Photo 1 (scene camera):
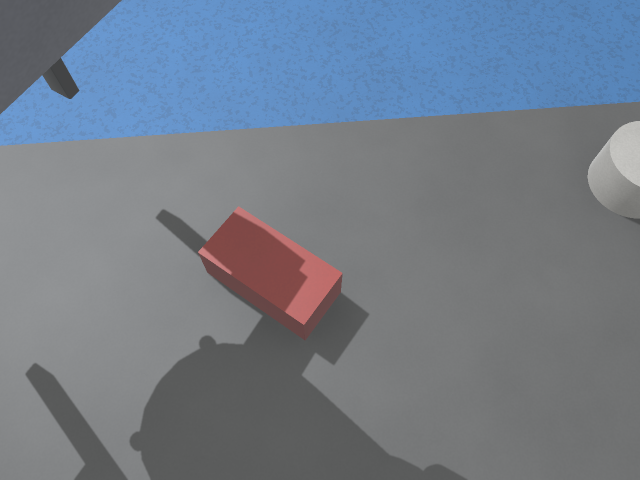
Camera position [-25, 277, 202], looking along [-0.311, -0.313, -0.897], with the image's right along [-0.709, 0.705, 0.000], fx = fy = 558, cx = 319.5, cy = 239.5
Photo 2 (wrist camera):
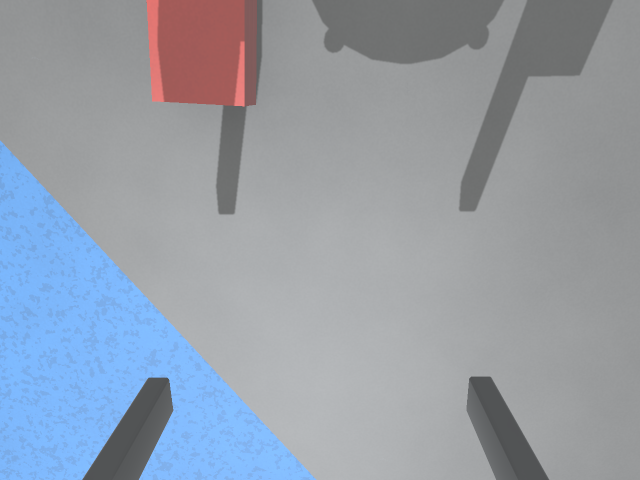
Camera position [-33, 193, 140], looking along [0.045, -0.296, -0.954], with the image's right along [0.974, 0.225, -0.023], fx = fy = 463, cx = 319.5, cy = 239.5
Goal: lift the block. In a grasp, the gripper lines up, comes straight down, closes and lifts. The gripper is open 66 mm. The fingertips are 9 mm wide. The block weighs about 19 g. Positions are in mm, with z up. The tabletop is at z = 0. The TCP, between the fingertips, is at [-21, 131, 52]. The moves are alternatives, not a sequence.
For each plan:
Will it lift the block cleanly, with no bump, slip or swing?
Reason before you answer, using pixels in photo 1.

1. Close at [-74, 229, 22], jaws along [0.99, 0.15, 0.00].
Open fingertips: [260, 369] and [375, 224]
Their height above the table: 22 mm
Way in: clear.
Between the pads: nothing. They close 3 mm short of it.
Answer: No

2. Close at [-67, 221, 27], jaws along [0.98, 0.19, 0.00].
Open fingertips: [229, 365] and [343, 213]
Their height above the table: 27 mm
Way in: clear.
Between the pads: nothing. They close 8 mm short of it.
Answer: No

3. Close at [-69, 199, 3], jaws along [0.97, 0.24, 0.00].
Open fingertips: [207, 338] and [303, 203]
Their height above the table: 3 mm
Way in: clear.
The fingers overlap it by 16 mm from their tips.
Width at the pads: 23 mm
Once gripped, the pads press on it head-on.
Weight: about 19 g
Center of mass: [271, 272], 7 mm horizontally from the middle of where it's gripped
The pads can hold that.
Answer: Yes
